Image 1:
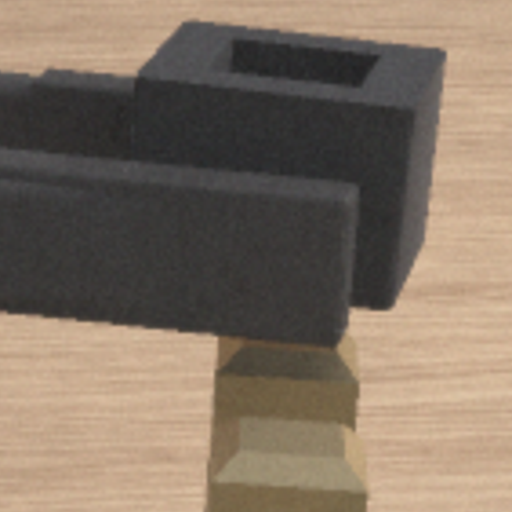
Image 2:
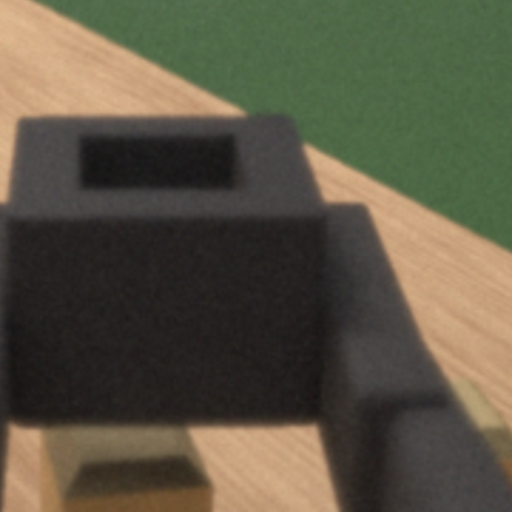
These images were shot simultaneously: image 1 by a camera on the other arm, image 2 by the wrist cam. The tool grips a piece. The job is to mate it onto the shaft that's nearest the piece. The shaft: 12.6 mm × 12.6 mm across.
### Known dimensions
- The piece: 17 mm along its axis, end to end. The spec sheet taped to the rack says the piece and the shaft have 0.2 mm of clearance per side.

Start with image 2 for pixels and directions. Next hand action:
Twist the piece 9° anticlockwise, as seen from its top. Shift the piece 3 mm to the left and 1 mm away from the viewer. Then guide it straight on.

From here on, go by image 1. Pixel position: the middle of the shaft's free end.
(289, 335)

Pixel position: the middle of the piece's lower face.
(275, 259)

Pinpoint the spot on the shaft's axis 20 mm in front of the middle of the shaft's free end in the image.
(309, 110)

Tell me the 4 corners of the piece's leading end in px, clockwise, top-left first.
(169, 209), (425, 241), (391, 313), (117, 278)

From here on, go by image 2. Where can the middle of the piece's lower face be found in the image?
(159, 359)

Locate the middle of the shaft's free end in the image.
(123, 432)

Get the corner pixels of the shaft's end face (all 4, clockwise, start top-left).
(65, 412), (163, 403), (184, 454), (81, 463)

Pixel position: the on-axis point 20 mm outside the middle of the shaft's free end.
(124, 209)

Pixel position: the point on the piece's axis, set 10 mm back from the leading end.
(159, 245)

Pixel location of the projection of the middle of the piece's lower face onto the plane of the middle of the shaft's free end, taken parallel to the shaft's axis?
(158, 440)

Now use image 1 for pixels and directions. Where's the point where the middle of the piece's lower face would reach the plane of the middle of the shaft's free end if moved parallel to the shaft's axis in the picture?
(268, 342)
